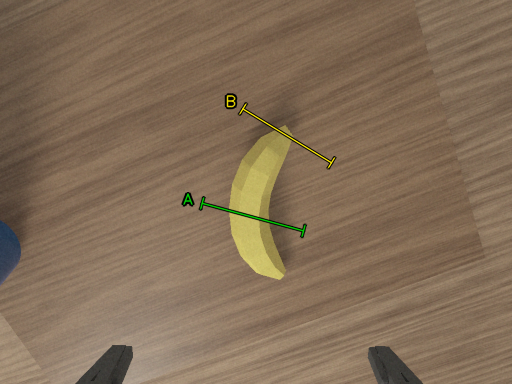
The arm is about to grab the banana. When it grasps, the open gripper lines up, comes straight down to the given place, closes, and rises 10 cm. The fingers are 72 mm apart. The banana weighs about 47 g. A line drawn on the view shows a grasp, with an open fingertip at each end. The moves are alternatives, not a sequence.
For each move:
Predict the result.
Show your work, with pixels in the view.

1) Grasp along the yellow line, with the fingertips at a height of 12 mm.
Open fingertips: [242, 108] and [331, 162]
Way in: clear.
The fingers overlap it by 1 mm from their tips.
They only catch its edge, so the first finger pushes it aside.
Answer: A finger catches its edge, and pushes it aside.

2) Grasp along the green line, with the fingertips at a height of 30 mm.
Open fingertips: [202, 203] and [303, 230]
Way in: clear.
Between the pads: nothing. They close 5 mm short of it.
Answer: The fingers miss it, and close on air.
